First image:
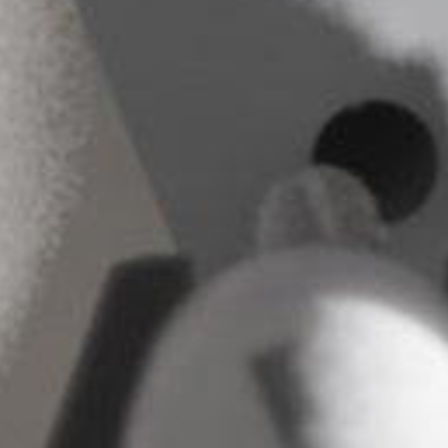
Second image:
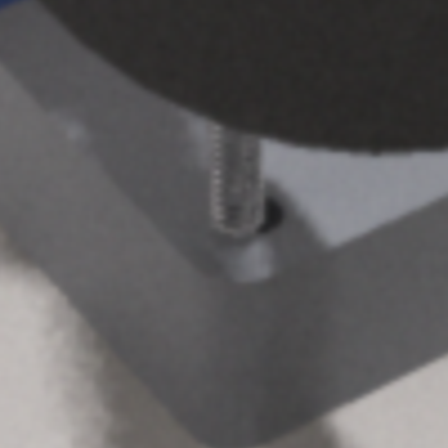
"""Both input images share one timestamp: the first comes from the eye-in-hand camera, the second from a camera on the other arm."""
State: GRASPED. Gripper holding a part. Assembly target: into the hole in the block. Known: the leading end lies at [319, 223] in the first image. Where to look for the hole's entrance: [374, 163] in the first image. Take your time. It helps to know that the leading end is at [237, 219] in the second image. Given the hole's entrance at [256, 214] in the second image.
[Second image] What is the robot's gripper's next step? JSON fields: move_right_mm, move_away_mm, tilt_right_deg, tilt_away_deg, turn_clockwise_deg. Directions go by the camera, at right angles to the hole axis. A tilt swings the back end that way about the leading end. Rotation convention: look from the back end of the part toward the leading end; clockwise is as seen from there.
{"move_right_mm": 2.1, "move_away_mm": 3.2, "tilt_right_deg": 2, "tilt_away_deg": 0, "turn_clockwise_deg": 0}
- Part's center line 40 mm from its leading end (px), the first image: [319, 437]
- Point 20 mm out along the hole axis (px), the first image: [405, 236]
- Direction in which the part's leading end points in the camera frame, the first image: [0.00, -0.05, 1.00]
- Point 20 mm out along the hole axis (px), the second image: [261, 77]
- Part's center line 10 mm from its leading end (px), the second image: [235, 152]
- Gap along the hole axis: 0.0020 m
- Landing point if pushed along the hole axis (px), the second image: [236, 233]
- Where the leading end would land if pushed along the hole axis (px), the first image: [317, 216]
